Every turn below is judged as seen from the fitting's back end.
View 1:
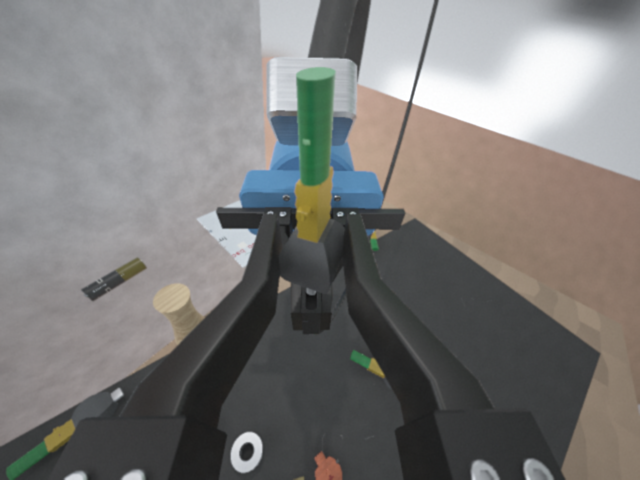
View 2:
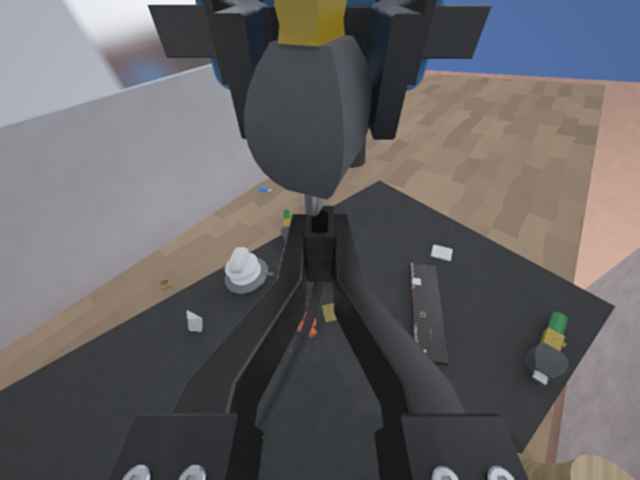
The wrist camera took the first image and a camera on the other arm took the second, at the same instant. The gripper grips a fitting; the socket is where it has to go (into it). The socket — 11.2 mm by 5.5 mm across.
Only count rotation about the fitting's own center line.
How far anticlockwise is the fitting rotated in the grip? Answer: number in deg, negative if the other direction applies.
-21

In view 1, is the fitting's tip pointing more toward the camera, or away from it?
away

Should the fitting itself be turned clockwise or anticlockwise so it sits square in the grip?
anticlockwise
